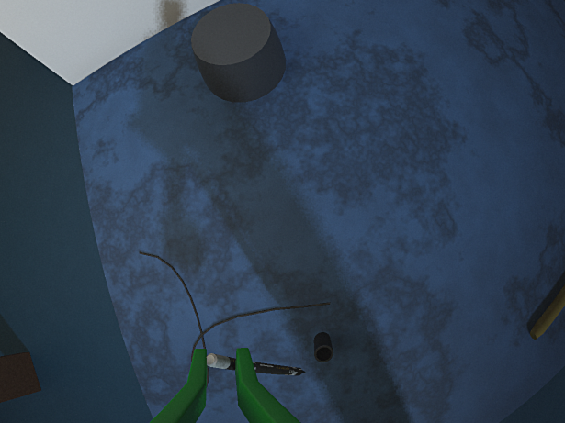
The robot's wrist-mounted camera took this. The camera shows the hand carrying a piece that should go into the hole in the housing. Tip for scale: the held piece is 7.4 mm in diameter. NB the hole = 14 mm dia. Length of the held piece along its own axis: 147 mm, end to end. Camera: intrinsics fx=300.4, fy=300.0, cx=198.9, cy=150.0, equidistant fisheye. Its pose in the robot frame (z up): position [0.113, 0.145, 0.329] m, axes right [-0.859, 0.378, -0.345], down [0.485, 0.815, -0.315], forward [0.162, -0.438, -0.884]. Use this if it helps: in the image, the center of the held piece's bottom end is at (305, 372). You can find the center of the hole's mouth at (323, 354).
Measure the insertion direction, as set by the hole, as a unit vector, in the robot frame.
[0.00, 0.00, -1.00]
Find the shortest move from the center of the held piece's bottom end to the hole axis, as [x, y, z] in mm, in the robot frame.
[-20.8, -6.5, 0.0]
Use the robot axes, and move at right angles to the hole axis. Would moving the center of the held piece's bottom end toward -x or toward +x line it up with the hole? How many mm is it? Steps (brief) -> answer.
Move to the right ≈ 17.3 mm, along [-0.94, 0.34, 0.00]
Move further from the camera ≈ -13.2 mm, along [0.34, 0.94, 0.00]
x: 17.3 × -0.94 + -13.2 × 0.34 = -20.8 mm
Answer: -x, 20.8 mm
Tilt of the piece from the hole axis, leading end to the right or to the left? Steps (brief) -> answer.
Leading end at (305, 372)
50 mm back along its center line: (283, 370)
If it were straight, that would be at (303, 395)
The difference has a component of 19.7 px to the left
At about 1.33 px/mm, that's 19.7 / 1.33 = 14.8 mm
Its rear end leans asin(14.8 / 50) = 17° that way, so its leading end points to the right
Answer: right
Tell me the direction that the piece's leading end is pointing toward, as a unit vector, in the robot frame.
[-0.13, 0.49, -0.86]
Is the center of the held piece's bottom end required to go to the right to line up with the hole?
yes
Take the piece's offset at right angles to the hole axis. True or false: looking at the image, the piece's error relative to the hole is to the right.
False
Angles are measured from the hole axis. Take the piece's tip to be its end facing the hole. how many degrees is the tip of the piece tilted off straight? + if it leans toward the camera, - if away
-26°
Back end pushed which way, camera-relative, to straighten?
Away from the camera.
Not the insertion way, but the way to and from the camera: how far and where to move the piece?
13.2 mm closer to the camera
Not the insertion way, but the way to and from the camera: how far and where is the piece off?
13.2 mm too far from the camera
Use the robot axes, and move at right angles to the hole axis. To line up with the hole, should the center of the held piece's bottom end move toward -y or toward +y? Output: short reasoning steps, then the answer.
Move to the right ≈ 17.3 mm, along [-0.94, 0.34, 0.00]
Move further from the camera ≈ -13.2 mm, along [0.34, 0.94, 0.00]
y: 17.3 × 0.34 + -13.2 × 0.94 = -6.5 mm
Answer: -y
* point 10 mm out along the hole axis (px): (324, 357)
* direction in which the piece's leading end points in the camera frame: [0.60, 0.61, 0.52]
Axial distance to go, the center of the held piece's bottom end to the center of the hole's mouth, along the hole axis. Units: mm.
Can't tell exactly at this size: roughly 0 to 29 mm. A closer look would help.
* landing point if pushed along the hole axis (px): (305, 368)
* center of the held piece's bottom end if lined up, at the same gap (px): (324, 357)
